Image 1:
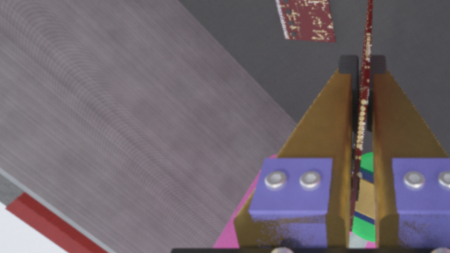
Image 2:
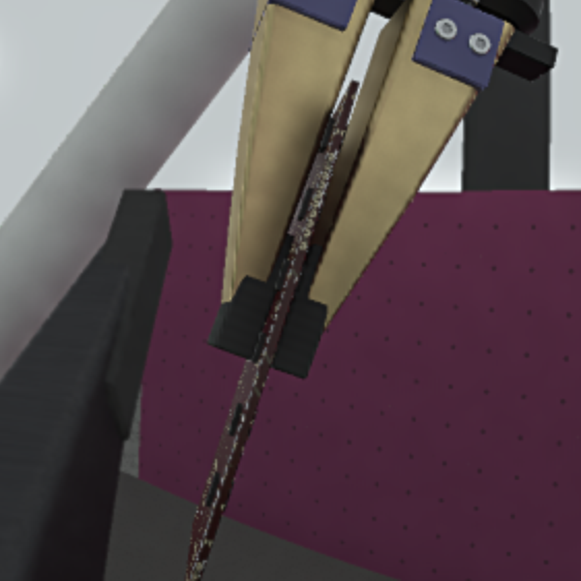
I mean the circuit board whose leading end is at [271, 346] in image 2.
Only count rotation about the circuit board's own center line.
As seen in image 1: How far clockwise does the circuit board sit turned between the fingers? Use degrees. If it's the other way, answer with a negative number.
+2
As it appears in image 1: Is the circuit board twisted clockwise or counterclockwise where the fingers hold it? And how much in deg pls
2 deg clockwise
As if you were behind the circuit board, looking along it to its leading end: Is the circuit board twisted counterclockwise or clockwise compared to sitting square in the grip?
Clockwise
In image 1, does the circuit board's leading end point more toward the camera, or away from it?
Away
